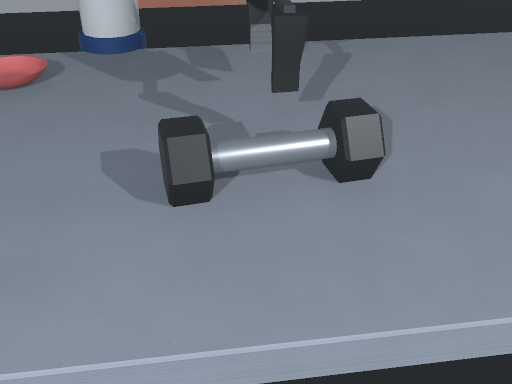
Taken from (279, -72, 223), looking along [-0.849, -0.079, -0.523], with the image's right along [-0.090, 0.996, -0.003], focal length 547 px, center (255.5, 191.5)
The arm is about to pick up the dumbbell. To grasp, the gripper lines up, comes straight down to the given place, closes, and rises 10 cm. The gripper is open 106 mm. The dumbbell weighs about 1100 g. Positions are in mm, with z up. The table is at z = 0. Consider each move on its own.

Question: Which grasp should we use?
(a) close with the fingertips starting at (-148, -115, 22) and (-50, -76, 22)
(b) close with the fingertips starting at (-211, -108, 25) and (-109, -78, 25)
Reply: (a)

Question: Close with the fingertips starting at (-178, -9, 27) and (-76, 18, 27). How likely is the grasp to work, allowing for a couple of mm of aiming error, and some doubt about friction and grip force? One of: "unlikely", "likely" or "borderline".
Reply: unlikely

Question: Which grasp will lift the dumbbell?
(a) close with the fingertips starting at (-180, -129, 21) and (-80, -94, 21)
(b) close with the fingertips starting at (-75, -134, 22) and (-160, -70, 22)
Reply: (a)

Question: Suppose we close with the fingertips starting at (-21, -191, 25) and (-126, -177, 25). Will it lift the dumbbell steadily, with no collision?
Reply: No.

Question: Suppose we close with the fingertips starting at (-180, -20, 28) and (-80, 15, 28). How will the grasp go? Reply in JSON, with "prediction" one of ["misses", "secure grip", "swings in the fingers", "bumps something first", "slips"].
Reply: {"prediction": "misses"}

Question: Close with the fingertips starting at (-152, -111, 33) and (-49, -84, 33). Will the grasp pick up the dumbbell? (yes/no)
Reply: no

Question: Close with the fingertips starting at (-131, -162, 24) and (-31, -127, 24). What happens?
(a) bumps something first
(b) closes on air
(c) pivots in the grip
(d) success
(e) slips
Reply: c
